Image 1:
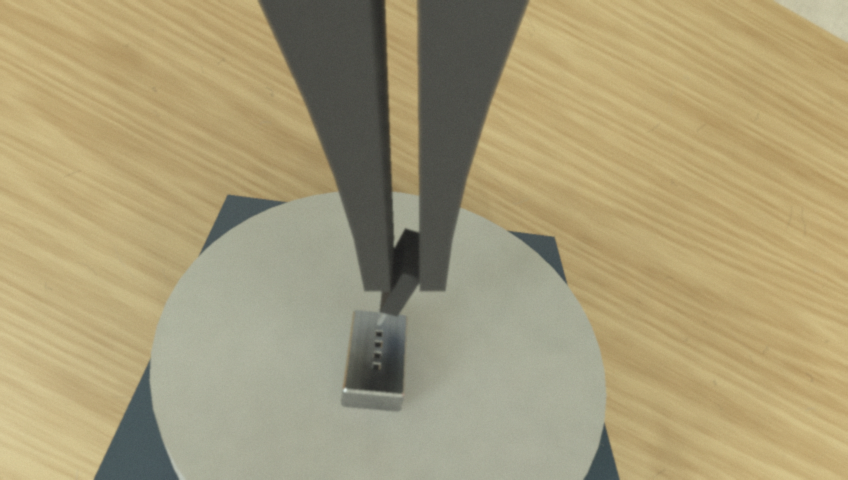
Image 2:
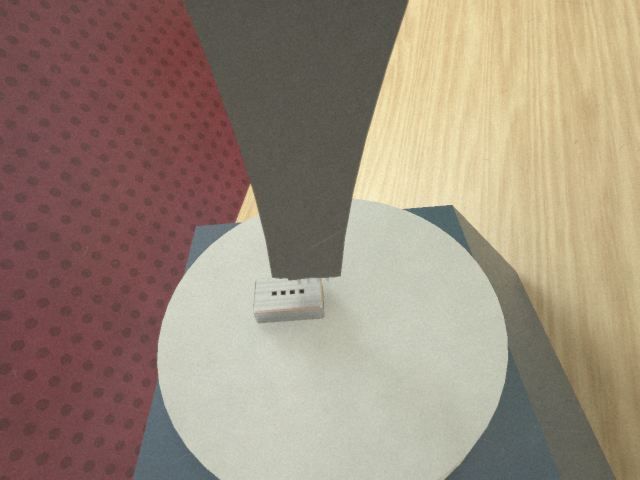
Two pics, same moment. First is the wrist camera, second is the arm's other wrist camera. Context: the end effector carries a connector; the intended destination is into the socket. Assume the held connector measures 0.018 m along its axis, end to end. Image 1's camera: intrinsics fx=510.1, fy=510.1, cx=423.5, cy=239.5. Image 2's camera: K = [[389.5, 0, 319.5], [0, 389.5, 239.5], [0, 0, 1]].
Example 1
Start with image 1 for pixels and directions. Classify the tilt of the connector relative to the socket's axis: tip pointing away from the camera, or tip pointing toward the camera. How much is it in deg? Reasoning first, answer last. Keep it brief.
Tip at [380, 307]
10 mm back along its center line: [397, 279]
If it were straight, that would be at [386, 273]
The difference has a component of 2.6 px toward the camera
At about 3.91 px/mm, that's 2.6 / 3.91 = 0.7 mm
Its tail end leans asin(0.7 / 10) = 4° that way, so its tip points away from the camera
So: Away, 4°
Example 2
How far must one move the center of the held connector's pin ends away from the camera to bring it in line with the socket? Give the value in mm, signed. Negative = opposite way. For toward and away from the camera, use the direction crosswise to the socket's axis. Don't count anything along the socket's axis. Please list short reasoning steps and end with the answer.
Image 1: tip at [380, 307], socket at [377, 349]
Image 2: tip at [313, 281], socket at [287, 292]
Let g be the gap along the axis, d the offset away from image 1's camera, and s the offset to the right in image 1
s ≈ -0.8 mm
In image 1 it looks 8.2 mm out along the axis: 0.57 g + 0.82 d + 0.01 s = 8.2
In image 2 it looks 1.1 mm out along the axis: 0.59 g - 0.22 d - 0.78 s = 1.1
Solving: g = 3.6 mm, d = 7.5 mm
So: -7.5
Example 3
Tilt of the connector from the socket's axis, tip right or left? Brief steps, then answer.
Tip at [380, 307]
10 mm back along its center line: [397, 279]
If it were straight, that would be at [386, 273]
The difference has a component of 12.1 px right
At about 5.35 px/mm, that's 12.1 / 5.35 = 2.3 mm
Its tail end leans asin(2.3 / 10) = 13° that way, so its tip points left
So: Left
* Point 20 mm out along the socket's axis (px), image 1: [389, 280]
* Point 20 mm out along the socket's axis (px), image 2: [276, 244]
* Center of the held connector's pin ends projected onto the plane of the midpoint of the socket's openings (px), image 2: [314, 289]
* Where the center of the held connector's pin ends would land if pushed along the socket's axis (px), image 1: [378, 318]
